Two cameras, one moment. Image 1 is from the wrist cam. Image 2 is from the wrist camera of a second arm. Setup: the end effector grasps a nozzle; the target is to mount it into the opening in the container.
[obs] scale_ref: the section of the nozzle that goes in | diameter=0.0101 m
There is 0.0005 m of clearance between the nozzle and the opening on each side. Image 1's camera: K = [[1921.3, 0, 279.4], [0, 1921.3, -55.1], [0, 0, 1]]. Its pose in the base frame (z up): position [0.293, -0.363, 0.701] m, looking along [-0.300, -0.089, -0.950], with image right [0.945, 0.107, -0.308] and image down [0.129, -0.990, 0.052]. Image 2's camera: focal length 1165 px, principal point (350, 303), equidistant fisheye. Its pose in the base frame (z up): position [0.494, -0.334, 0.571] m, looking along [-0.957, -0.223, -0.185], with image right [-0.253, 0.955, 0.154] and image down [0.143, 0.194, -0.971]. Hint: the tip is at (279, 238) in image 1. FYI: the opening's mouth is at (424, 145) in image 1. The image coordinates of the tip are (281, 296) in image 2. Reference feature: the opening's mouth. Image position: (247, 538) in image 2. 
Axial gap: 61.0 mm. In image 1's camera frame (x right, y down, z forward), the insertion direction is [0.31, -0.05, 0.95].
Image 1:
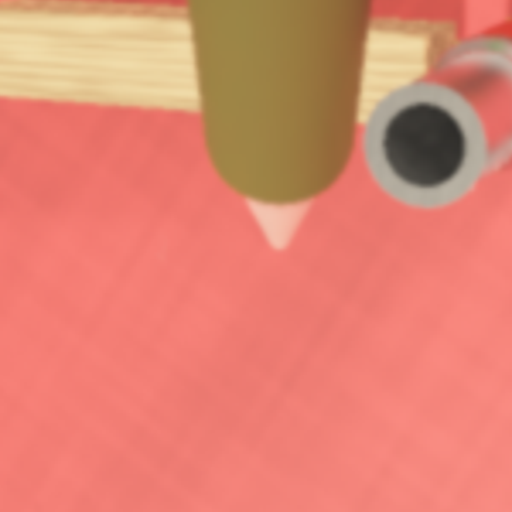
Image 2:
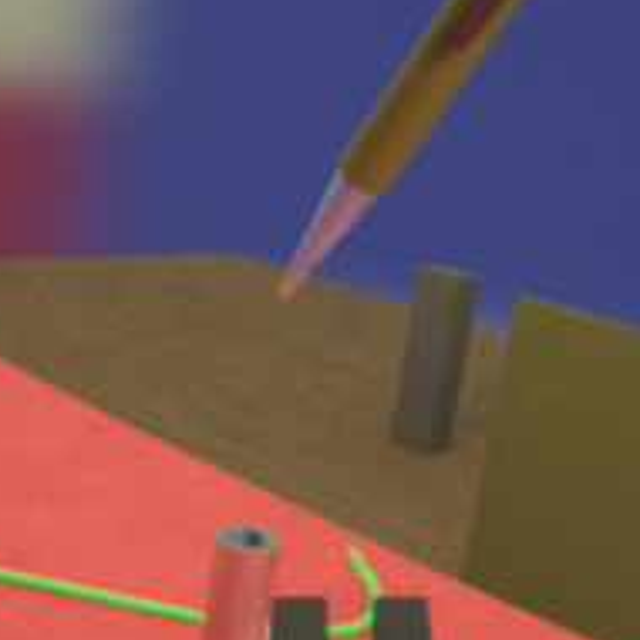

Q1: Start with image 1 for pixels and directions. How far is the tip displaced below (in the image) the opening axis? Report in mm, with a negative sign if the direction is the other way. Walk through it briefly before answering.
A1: Tip at (279, 238), opening at (424, 145)
Gap along the axis ≈ 61.0 mm
Pushed straight in, it lands at (424, 146)
Its miss has a component of 1.1 px toward the bottom of the picture
Scale that way ≈ 7.63 px/mm
Offset = 1.1 / 7.63 = 0.1 mm
So: +0.1

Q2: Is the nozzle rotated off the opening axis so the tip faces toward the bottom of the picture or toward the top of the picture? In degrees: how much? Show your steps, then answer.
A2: Tip at (279, 238)
50 mm back along its center line: (279, 82)
If it were straight, that would be at (75, 370)
The difference has a component of 281.7 px toward the top of the picture
At about 13.1 px/mm, that's 281.7 / 13.1 = 21.5 mm
Its tail end leans asin(21.5 / 50) = 25° that way, so its tip points toward the bottom of the picture
So: down, 25 deg
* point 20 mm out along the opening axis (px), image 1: (384, 170)
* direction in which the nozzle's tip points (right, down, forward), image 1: [0.00, 0.38, 0.93]
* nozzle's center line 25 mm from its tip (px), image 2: (335, 215)
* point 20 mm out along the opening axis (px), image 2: (257, 462)
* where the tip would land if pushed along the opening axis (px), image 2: (246, 538)

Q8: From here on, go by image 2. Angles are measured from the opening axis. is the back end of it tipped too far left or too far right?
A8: right
